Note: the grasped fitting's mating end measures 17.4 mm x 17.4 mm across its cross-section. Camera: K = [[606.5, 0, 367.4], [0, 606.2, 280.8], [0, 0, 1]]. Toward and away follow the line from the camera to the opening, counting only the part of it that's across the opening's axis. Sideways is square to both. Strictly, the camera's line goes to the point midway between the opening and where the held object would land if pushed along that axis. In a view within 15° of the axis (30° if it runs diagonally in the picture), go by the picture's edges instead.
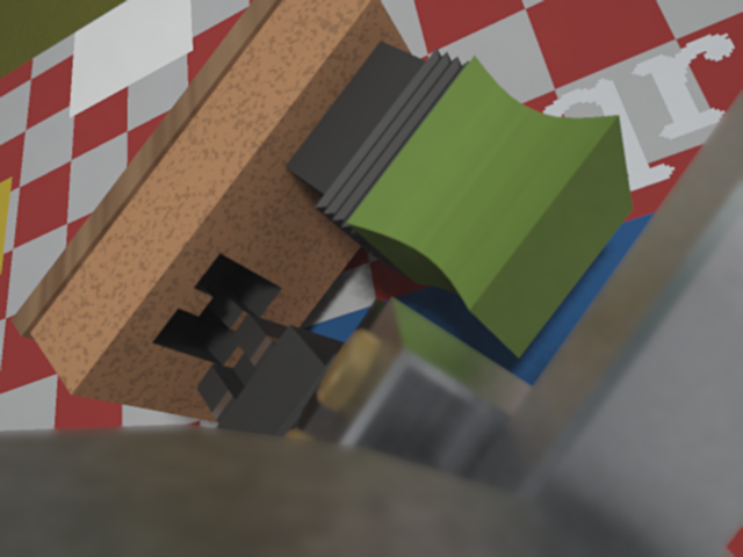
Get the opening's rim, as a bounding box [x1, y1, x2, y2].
[158, 254, 276, 365]
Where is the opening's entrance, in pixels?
[221, 313]
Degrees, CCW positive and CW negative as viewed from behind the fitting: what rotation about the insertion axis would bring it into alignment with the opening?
-7°
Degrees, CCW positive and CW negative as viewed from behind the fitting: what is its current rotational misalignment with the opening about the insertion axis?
7°
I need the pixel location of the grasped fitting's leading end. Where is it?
[254, 357]
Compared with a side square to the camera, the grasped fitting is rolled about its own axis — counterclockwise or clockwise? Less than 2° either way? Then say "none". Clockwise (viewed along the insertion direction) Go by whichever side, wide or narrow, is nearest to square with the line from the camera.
counterclockwise
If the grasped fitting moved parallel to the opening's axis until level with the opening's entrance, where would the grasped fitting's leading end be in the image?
[235, 337]
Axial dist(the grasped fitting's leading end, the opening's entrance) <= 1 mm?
no
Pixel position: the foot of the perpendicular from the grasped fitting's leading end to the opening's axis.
[241, 333]
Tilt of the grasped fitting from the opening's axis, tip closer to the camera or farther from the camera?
farther
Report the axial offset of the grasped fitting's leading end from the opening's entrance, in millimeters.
6.7 mm
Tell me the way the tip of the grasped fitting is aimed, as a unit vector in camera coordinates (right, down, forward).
[-0.58, -0.54, 0.61]
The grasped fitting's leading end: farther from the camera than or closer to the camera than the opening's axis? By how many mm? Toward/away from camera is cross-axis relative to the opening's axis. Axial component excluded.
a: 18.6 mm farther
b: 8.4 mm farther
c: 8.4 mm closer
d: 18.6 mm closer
b
